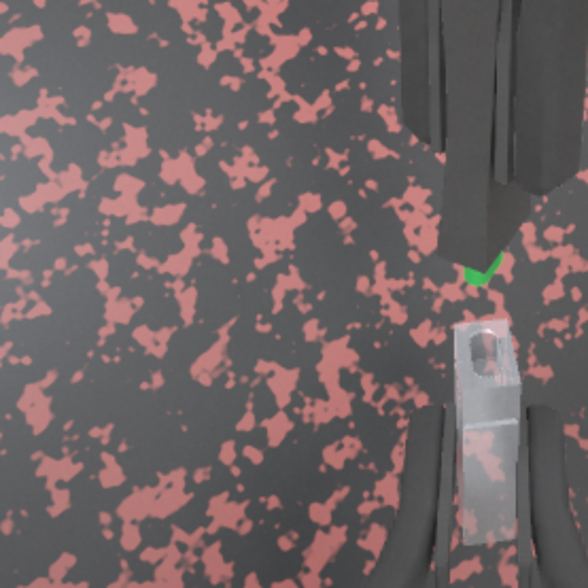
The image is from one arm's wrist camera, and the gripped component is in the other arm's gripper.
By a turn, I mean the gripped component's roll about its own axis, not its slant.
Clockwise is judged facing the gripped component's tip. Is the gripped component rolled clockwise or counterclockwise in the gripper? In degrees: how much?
clockwise, 15 degrees

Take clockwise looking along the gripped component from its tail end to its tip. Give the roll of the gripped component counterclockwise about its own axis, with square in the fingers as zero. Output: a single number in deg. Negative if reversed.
15

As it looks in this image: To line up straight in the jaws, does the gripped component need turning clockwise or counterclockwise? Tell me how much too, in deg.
clockwise, 15 degrees

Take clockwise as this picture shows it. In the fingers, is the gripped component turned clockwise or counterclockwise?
counterclockwise
